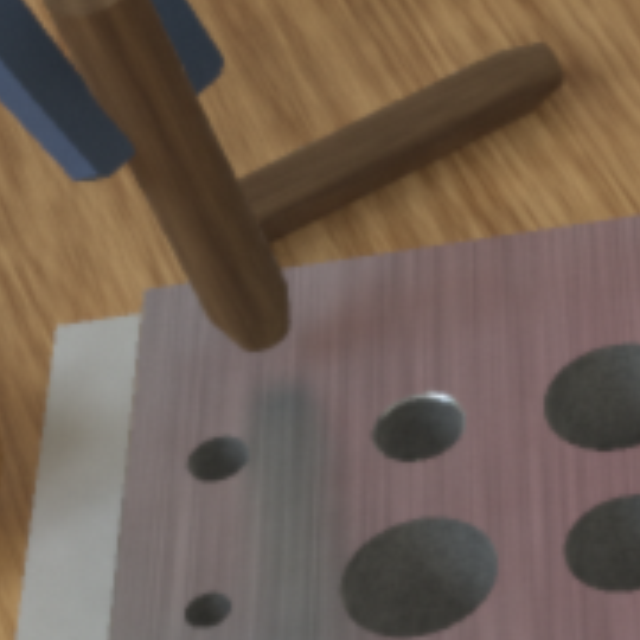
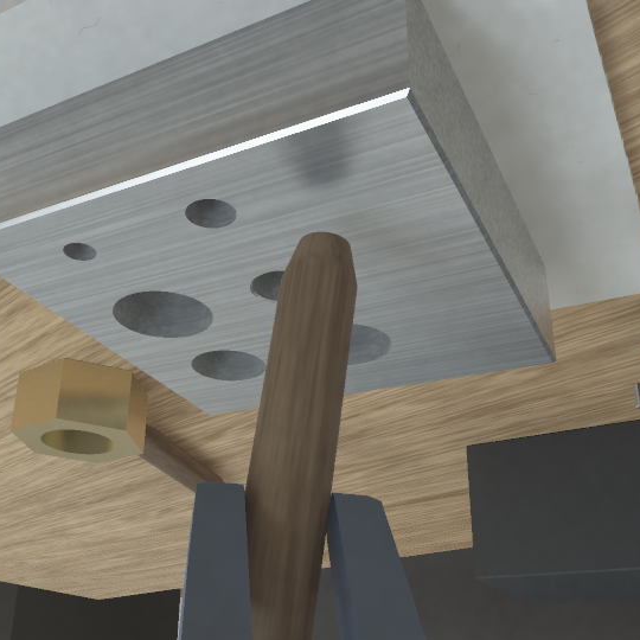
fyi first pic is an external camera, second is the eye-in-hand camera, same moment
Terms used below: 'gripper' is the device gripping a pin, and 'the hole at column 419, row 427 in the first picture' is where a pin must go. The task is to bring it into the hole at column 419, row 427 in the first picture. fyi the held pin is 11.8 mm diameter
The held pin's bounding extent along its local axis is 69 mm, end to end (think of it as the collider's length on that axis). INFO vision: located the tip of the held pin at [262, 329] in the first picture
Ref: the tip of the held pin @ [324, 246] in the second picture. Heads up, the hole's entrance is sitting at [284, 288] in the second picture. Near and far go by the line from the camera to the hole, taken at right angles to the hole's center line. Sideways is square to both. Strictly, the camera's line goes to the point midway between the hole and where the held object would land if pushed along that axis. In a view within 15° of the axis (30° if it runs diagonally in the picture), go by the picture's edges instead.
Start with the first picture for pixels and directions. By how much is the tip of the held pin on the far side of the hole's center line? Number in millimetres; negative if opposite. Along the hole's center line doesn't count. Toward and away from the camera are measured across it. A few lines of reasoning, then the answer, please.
The first picture: tip at [262, 329], hole at [419, 427]
The second picture: tip at [324, 246], hole at [284, 288]
Let g be the gap along the axis, d the offset away from the first picture's camera, and s the offset to the right in the first picture
s ≈ -16.4 mm
In the first picture it looks 19.7 mm out along the axis: 0.72 g + 0.69 d + 0.02 s = 19.7
In the second picture it looks -6.7 mm out along the axis: 0.87 g - 0.31 d + 0.38 s = -6.7
Solving: g = 7.1 mm, d = 21.6 mm
So: 21.6

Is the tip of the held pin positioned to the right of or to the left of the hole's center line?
left

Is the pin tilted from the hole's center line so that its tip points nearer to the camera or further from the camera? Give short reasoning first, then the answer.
If it were straight, the pin would be seen about 49° from end-on
It's seen about 44° from end-on
Its tail end leans 49 - 44 = 5° nearer to the camera, so its tip points further from the camera
So: further

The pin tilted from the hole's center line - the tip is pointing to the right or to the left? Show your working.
Tip at [262, 329]
50 mm back along its center line: [140, 86]
If it were straight, that would be at [170, 55]
The difference has a component of 37.2 px to the left
At about 8.01 px/mm, that's 37.2 / 8.01 = 4.6 mm
Its tail end leans asin(4.6 / 50) = 5° that way, so its tip points to the right
So: right
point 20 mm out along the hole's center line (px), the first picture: [389, 325]
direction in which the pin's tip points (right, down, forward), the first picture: [0.11, 0.66, 0.75]
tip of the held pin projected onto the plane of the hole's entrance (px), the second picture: [324, 209]
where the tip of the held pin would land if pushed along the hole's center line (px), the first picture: [273, 364]
